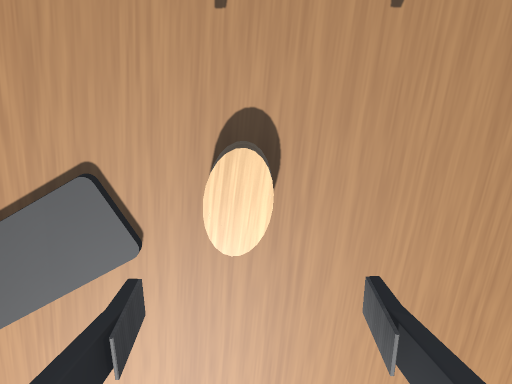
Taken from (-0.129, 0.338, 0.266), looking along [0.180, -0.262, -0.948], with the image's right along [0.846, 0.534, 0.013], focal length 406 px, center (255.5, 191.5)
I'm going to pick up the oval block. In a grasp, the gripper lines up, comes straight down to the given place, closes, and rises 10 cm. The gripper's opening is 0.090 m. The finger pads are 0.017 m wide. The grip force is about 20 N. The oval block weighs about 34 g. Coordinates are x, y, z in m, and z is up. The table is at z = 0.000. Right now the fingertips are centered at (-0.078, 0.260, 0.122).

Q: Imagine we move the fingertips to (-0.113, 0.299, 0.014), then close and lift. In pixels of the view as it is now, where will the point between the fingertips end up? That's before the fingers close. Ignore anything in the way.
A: (239, 125)

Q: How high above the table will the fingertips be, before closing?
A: 0.014 m

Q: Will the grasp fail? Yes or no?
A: Yes

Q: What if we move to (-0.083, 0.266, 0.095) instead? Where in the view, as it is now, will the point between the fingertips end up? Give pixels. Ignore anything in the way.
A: (253, 248)

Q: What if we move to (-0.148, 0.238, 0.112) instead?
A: (84, 245)

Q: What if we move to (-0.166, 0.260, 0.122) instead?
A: (54, 188)

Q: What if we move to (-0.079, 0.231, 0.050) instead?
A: (226, 263)
